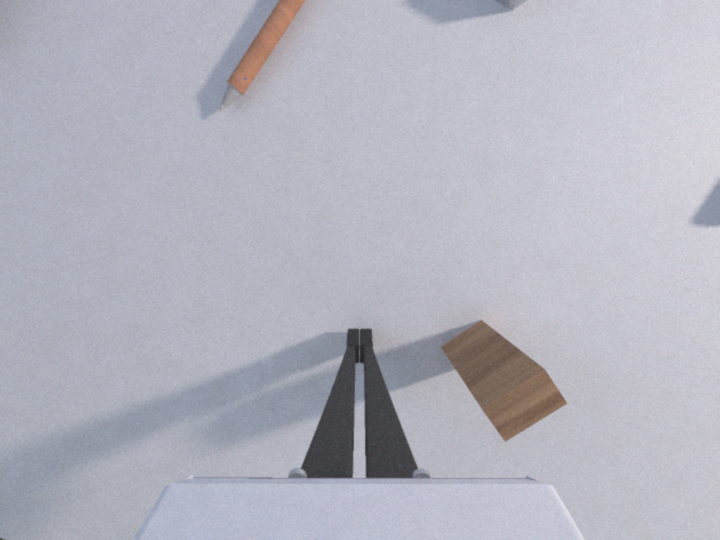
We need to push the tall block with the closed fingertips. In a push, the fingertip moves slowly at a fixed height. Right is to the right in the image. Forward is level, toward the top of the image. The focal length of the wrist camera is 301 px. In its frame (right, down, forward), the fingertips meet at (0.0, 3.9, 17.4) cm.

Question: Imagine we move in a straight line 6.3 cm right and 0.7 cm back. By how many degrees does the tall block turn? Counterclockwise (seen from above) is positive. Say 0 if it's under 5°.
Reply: 29

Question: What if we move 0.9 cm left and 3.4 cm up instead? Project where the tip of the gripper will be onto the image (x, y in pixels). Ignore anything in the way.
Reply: (339, 364)
